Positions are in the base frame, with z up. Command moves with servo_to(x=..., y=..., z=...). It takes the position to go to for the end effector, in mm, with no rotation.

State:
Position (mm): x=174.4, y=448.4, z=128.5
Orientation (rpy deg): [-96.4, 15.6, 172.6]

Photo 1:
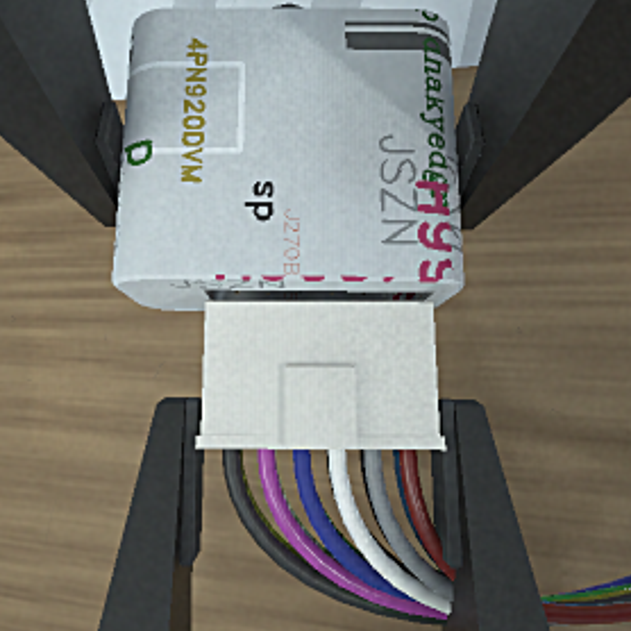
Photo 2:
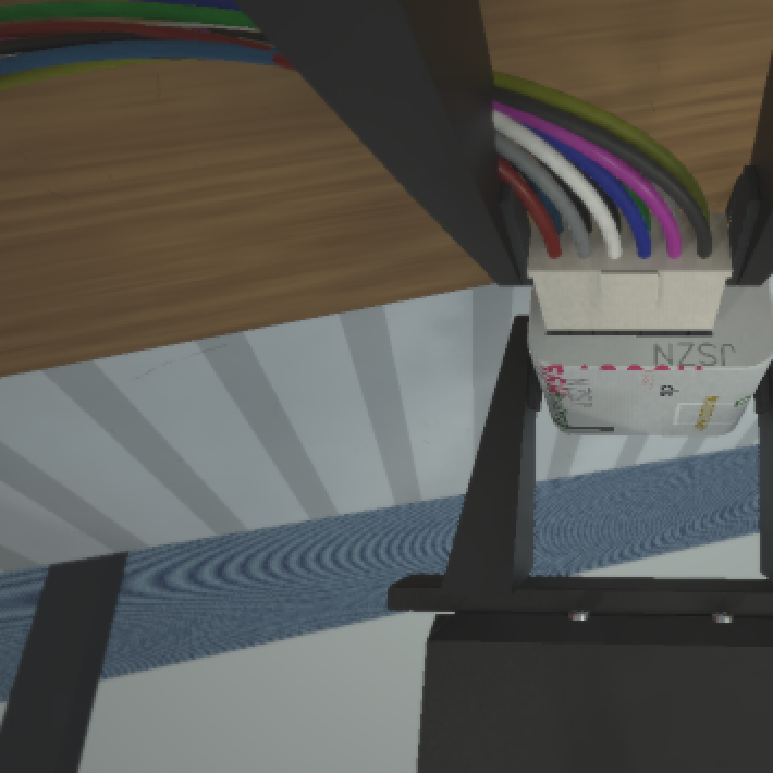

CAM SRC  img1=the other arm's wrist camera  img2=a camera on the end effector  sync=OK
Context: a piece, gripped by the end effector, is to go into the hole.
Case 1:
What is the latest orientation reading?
[-96.4, 15.6, 172.6]

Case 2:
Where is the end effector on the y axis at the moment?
448.4 mm

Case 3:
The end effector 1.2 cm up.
servo_to(x=174.4, y=448.4, z=140.5)
